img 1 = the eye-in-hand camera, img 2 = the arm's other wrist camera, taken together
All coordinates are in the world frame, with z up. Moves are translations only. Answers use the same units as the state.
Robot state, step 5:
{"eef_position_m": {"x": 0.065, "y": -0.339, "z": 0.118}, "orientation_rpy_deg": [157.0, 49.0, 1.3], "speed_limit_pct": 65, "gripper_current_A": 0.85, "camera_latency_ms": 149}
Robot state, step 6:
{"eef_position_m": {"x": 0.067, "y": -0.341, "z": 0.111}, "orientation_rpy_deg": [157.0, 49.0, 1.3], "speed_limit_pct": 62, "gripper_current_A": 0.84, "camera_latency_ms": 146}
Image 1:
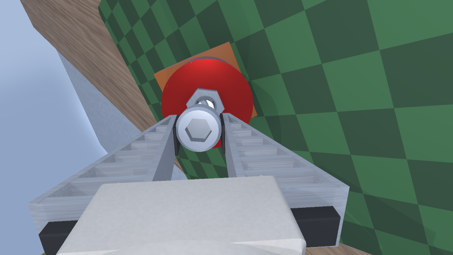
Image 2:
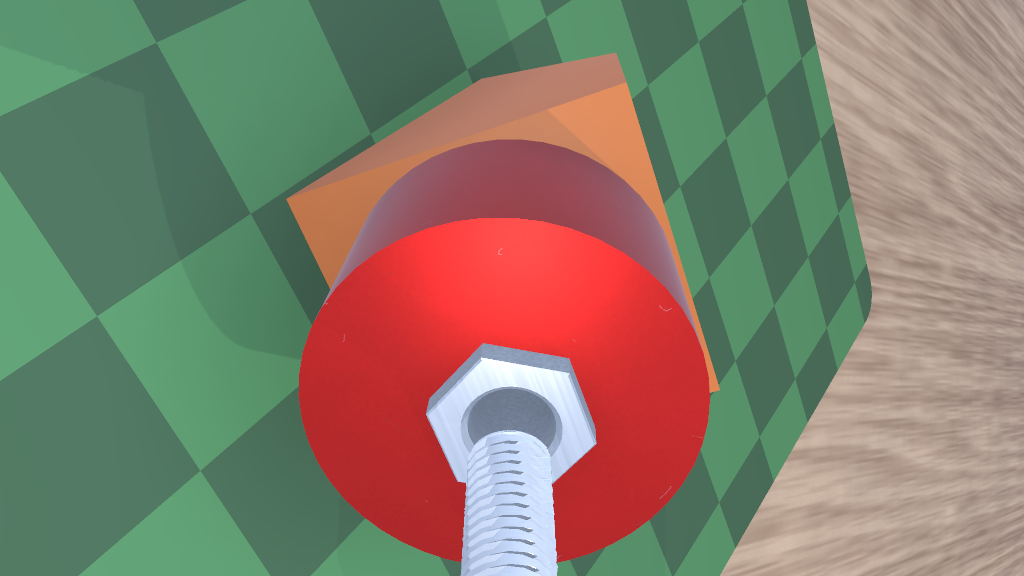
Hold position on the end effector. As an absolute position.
{"x": 0.067, "y": -0.341, "z": 0.111}
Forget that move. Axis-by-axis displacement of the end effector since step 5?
{"x": 0.002, "y": -0.002, "z": -0.007}
